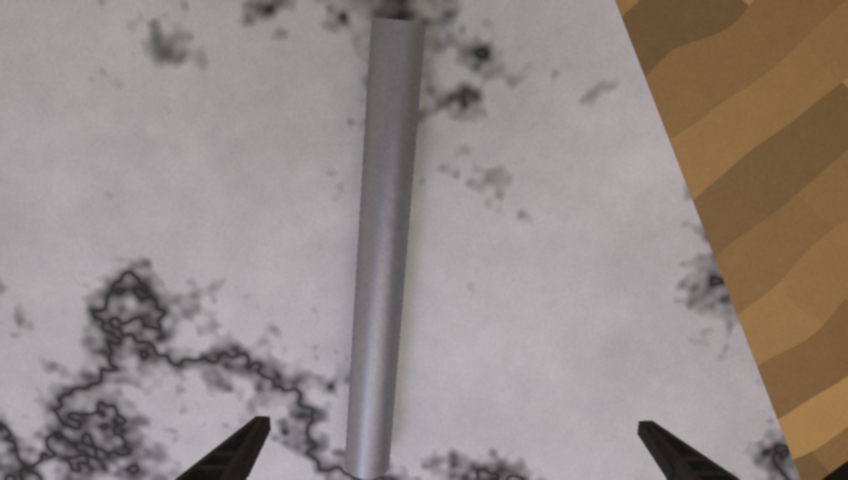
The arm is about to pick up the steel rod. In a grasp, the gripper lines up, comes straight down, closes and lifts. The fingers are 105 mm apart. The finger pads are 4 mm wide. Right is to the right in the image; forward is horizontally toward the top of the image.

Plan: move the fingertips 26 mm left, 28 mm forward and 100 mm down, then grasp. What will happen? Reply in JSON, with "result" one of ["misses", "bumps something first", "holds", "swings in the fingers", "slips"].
{"result": "holds"}

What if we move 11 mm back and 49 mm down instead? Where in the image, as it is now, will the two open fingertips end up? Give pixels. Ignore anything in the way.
[308, 374] and [585, 378]

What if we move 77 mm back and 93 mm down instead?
[333, 455] and [549, 458]

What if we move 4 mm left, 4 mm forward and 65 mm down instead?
[303, 320] and [565, 324]

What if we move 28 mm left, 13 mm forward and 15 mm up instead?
[141, 412] and [556, 417]
